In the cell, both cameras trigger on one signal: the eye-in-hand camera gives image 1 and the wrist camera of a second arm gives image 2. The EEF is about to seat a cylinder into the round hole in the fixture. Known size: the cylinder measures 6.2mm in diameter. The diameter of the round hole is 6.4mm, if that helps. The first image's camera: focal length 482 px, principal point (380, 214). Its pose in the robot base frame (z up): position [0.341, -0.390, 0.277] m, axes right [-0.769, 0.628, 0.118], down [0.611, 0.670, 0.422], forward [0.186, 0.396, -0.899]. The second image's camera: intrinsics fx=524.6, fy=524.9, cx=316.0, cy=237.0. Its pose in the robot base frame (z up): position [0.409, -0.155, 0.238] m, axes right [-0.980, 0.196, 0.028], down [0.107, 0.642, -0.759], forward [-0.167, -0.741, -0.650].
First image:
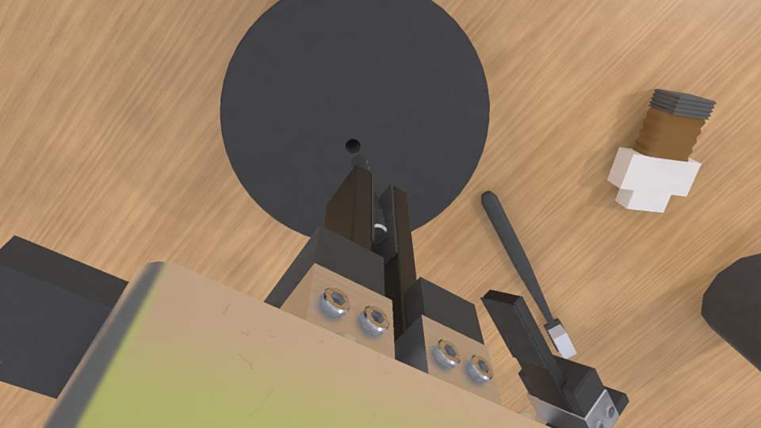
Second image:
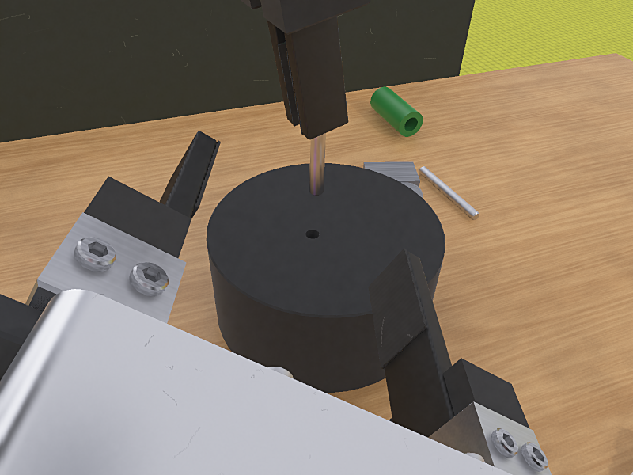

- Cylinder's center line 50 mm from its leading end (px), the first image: (372, 219)
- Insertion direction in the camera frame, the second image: [-0.03, 0.76, 0.65]
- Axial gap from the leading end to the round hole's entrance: 23.4 mm
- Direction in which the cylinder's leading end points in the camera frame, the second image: [-0.03, 0.76, 0.65]
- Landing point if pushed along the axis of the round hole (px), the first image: (354, 143)
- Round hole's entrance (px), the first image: (353, 146)

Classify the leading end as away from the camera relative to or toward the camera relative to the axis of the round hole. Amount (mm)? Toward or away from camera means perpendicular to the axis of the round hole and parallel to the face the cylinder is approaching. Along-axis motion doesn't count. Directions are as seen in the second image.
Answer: Away, 0.6 mm

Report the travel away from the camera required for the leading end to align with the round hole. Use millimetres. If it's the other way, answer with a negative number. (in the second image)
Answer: -0.6
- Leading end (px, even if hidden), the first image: (359, 161)
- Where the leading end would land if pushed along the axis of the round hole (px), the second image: (315, 233)
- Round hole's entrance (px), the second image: (312, 234)
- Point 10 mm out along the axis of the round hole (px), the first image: (354, 153)
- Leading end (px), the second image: (316, 192)

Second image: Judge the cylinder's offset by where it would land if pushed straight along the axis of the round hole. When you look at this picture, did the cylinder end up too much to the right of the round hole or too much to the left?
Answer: right

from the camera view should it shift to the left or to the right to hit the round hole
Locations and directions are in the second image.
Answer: to the left
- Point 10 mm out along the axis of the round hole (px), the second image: (313, 217)
